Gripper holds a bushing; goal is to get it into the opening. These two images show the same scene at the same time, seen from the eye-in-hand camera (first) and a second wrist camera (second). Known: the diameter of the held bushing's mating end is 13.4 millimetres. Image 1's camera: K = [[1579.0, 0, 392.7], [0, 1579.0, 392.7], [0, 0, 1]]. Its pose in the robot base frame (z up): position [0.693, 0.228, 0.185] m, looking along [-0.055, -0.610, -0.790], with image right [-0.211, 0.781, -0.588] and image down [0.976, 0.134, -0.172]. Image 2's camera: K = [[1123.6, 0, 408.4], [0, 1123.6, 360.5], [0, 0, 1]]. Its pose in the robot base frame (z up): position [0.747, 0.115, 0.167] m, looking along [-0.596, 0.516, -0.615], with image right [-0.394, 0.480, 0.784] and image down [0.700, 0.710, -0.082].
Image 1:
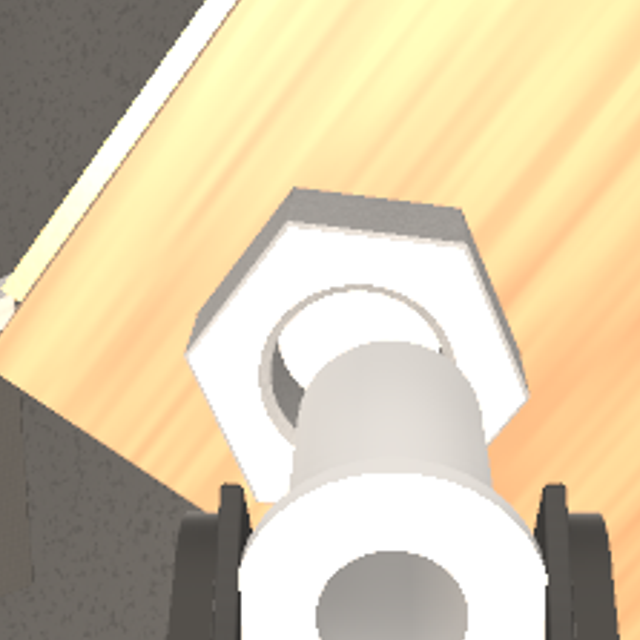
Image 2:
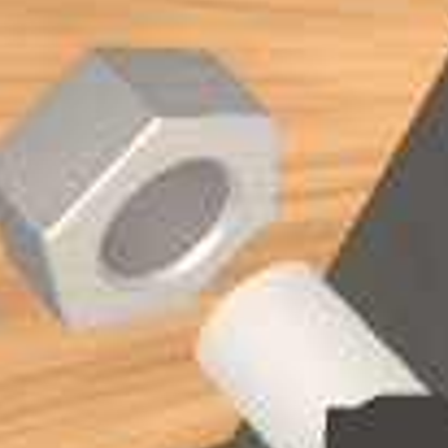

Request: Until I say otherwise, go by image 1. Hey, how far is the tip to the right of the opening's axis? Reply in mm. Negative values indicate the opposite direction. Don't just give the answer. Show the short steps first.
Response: Tip at (390, 426), opening at (358, 378)
Gap along the axis ≈ 11.3 mm
Pushed straight in, it lands at (389, 370)
Its miss has a component of 31.2 px right
Scale that way ≈ 12.63 px/mm
Offset = 31.2 / 12.63 = 2.5 mm
Final answer: +2.5

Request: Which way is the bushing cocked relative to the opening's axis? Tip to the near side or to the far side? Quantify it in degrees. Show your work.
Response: If it were straight, the bushing would be seen about 23° from end-on
It's seen about 23° from end-on
Its back end leans 23 - 23 = 0°
Final answer: 0 degrees

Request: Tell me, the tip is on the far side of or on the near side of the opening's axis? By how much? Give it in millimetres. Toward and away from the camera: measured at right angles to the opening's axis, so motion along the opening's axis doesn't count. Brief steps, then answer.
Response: Image 1: tip at (390, 426), opening at (358, 378)
Image 2: tip at (256, 317), opening at (172, 226)
Let g be the gap along the axis, d the offset away from image 1's camera, and s the offset to the right in image 1
s ≈ 2.5 mm
In image 1 it looks 3.4 mm out along the axis: 0.37 g + 0.93 d - 0.02 s = 3.4
In image 2 it looks 10.9 mm out along the axis: 0.84 g - 0.14 d + 0.52 s = 10.9
Solving: g = 11.3 mm, d = -0.8 mm
Final answer: 0.8 mm to the near side
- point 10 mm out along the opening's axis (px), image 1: (356, 428)
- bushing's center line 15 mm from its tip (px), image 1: (391, 520)
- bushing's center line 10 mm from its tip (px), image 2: (325, 393)
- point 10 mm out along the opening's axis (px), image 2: (237, 298)
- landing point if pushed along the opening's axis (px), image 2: (183, 237)
